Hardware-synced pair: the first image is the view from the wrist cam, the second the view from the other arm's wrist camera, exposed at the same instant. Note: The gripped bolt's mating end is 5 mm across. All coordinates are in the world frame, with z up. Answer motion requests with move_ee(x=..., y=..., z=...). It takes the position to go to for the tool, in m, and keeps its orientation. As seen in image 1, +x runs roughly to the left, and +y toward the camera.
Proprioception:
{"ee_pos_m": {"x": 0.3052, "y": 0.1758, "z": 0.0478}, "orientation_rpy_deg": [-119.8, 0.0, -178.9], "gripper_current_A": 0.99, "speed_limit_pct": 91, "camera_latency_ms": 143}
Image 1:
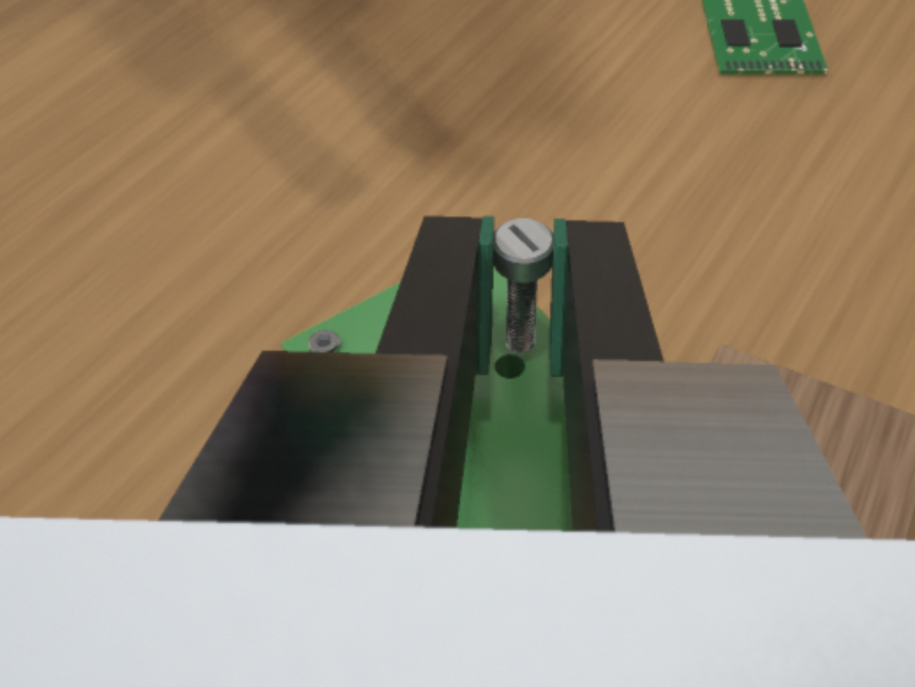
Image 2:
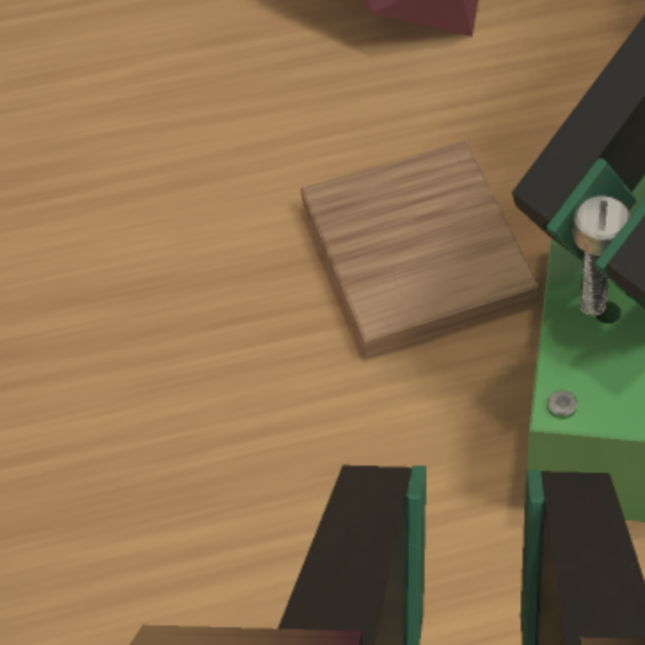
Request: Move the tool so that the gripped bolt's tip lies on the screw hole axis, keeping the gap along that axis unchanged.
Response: move_ee(x=0.3068, y=0.1785, z=0.0478)
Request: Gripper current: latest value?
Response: 0.99 A
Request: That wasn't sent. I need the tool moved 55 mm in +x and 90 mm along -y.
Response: move_ee(x=0.3602, y=0.0858, z=0.0478)
